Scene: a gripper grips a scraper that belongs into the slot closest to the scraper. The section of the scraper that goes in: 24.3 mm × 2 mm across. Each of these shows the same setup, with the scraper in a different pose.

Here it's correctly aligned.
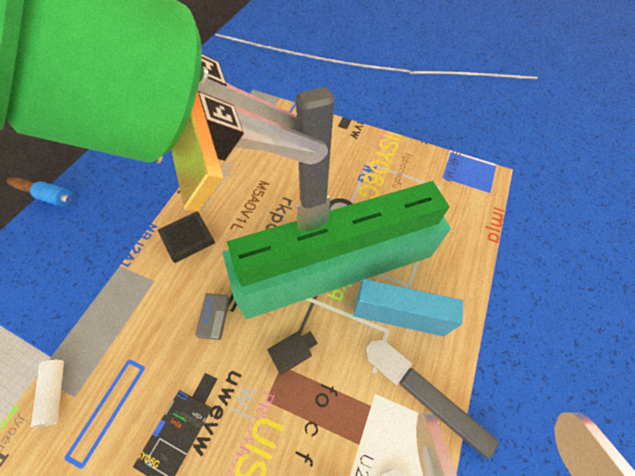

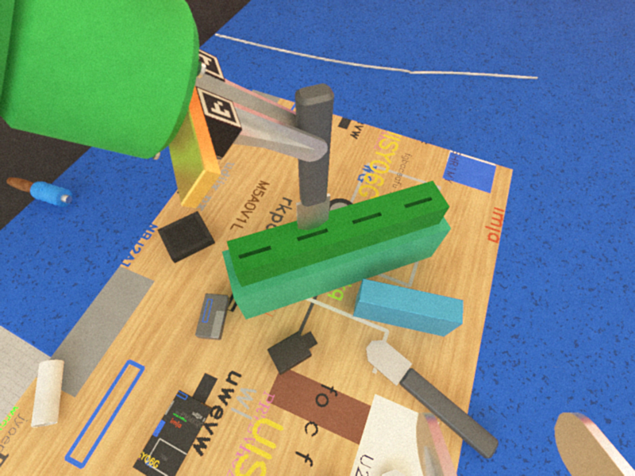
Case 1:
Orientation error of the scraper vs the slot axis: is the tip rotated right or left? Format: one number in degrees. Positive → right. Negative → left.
0.2
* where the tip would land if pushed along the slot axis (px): (312, 234)

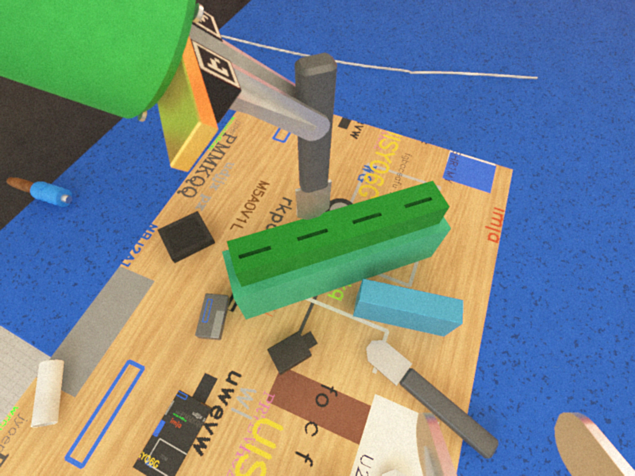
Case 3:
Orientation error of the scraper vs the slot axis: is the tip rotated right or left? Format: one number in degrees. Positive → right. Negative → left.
0.0
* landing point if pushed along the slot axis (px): (312, 234)

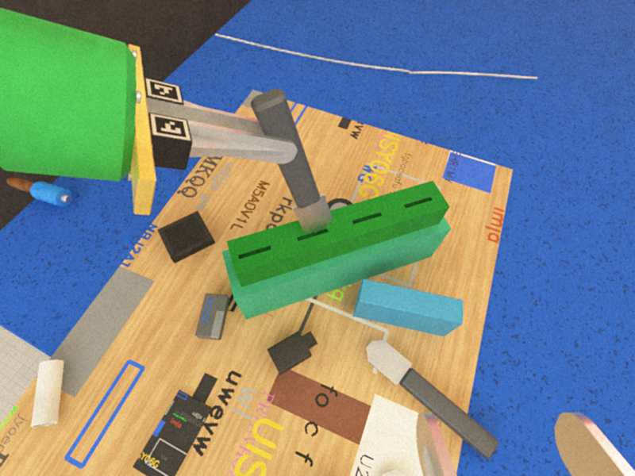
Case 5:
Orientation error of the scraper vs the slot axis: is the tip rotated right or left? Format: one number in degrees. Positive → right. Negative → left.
13.8
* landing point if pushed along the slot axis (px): (319, 232)

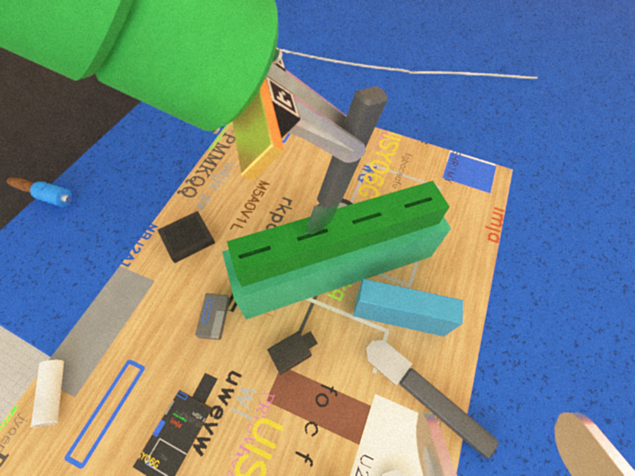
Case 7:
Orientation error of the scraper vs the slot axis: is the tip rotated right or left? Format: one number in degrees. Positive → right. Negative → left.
-12.0
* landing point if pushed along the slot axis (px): (316, 234)

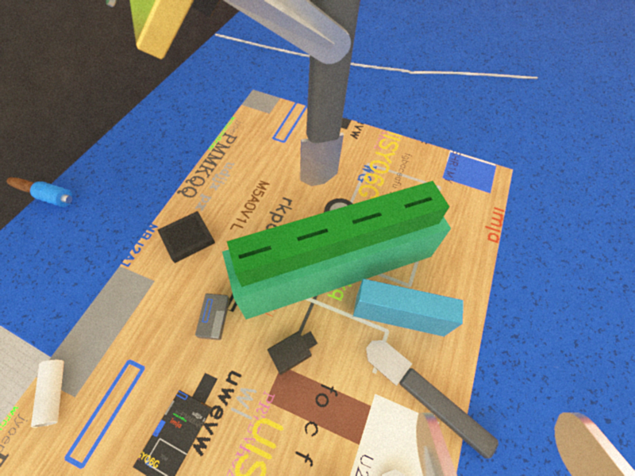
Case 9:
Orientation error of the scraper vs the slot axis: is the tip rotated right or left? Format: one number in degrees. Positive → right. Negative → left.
-2.5
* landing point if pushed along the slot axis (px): (316, 233)

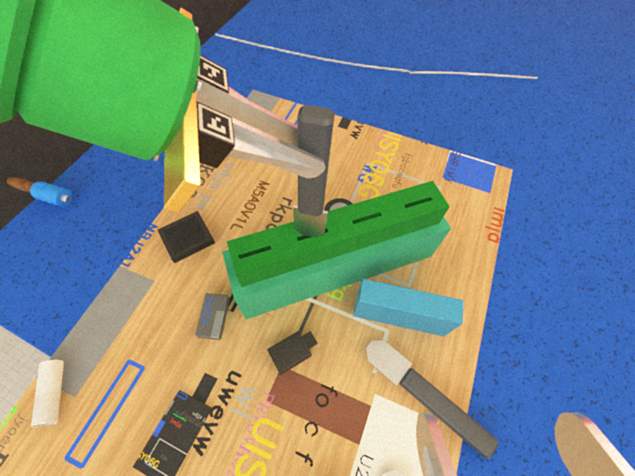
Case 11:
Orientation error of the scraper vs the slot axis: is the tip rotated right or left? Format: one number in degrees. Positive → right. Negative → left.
-1.6
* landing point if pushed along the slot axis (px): (308, 236)

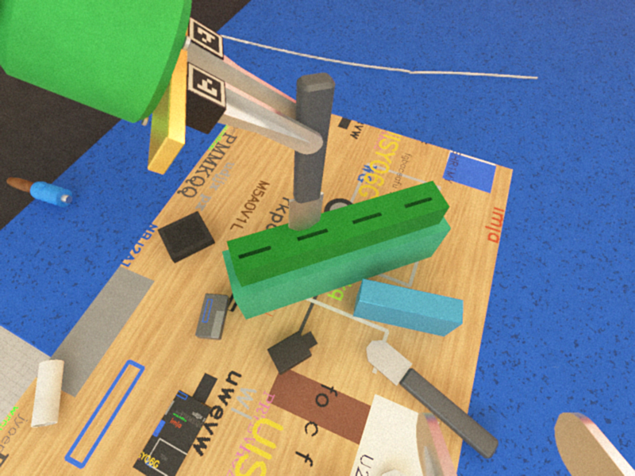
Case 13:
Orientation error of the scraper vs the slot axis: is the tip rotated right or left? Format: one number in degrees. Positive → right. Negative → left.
-3.4
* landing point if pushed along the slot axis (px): (304, 236)
